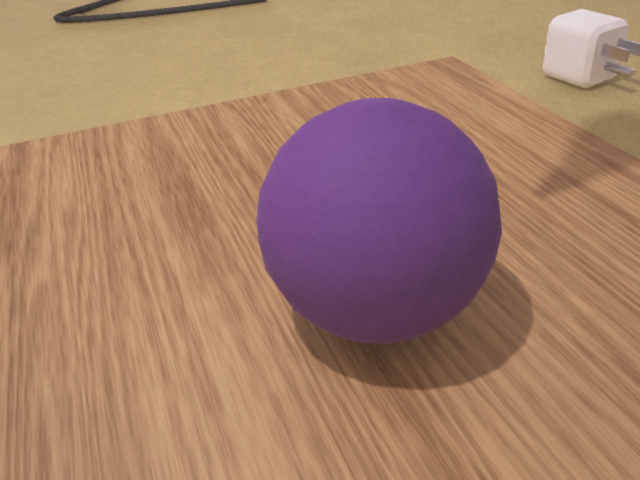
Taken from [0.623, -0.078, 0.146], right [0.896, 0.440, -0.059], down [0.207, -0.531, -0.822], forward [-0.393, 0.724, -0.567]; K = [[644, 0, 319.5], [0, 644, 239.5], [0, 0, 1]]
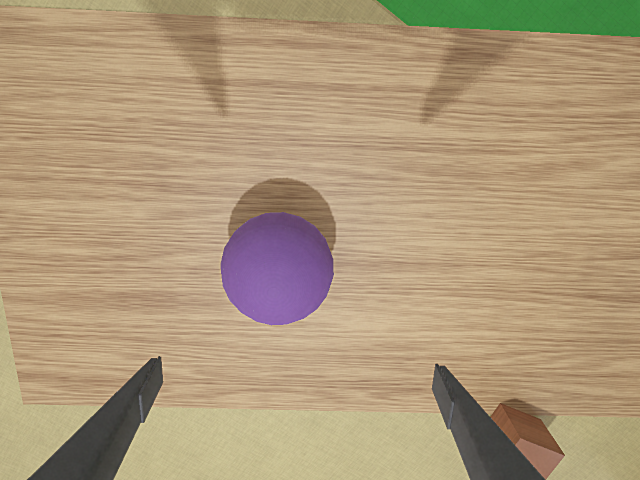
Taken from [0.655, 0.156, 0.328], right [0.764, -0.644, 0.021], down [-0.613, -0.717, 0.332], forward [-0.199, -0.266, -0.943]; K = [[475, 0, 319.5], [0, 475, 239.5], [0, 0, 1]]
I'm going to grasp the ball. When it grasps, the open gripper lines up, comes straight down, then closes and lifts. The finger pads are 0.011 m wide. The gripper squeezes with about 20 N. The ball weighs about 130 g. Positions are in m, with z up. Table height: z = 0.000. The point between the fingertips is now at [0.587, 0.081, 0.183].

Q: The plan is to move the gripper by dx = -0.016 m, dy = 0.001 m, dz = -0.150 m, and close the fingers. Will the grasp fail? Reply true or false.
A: false

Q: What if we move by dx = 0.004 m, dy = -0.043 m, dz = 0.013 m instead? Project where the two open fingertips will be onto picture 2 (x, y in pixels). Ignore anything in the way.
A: [250, 462] and [521, 467]

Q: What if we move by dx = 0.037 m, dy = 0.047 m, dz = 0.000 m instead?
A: [134, 206] and [441, 217]

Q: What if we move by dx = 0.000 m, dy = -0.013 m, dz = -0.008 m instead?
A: [193, 379] and [447, 385]

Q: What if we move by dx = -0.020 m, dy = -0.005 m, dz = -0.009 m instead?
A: [143, 392] and [393, 397]

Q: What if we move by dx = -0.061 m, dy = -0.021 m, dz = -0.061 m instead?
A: [144, 392] and [332, 397]

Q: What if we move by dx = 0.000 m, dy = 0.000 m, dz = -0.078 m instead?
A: [207, 279] and [396, 285]

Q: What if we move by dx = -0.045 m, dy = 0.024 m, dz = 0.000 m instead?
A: [26, 395] and [296, 401]
